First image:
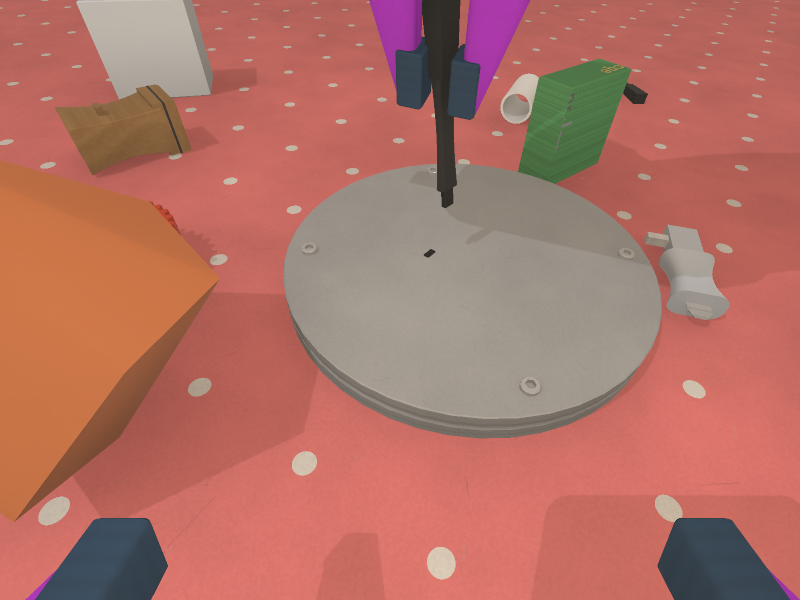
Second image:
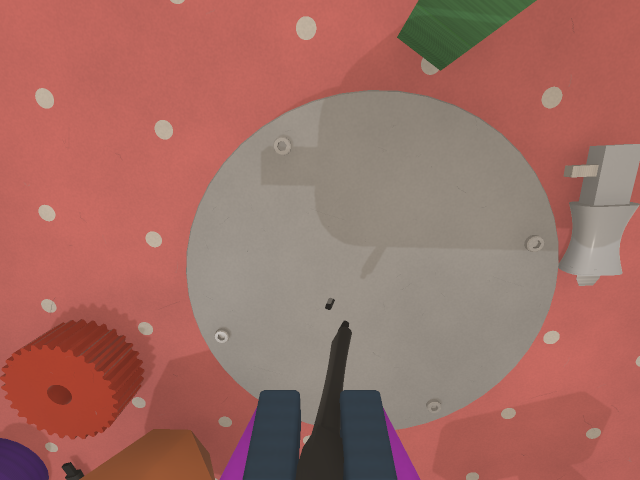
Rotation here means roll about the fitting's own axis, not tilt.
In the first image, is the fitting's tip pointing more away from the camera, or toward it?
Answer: away

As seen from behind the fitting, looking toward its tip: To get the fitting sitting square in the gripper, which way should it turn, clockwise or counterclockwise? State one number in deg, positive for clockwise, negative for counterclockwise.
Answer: -27

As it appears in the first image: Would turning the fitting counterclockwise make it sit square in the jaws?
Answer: yes
